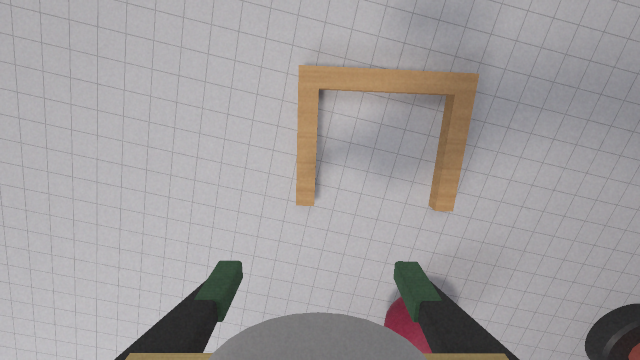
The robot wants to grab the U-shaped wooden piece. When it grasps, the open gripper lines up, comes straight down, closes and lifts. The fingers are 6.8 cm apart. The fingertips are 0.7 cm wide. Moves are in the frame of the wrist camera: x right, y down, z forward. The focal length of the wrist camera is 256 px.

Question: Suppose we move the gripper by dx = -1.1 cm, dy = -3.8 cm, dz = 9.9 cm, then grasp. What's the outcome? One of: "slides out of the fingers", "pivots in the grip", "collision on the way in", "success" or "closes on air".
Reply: closes on air

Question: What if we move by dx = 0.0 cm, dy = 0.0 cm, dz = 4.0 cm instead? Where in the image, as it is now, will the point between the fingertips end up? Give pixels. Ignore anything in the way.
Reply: (318, 246)

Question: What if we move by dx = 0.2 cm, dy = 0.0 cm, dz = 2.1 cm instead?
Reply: (322, 256)
